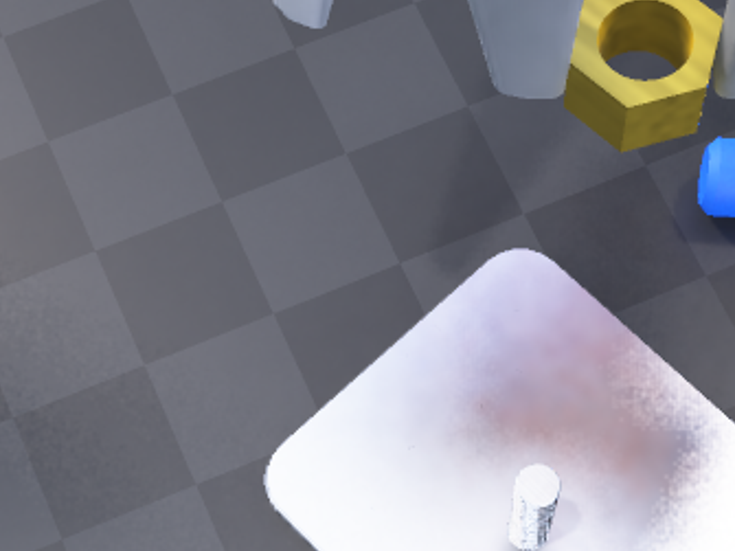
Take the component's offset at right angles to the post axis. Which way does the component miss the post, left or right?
right

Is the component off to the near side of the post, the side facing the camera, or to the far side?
near
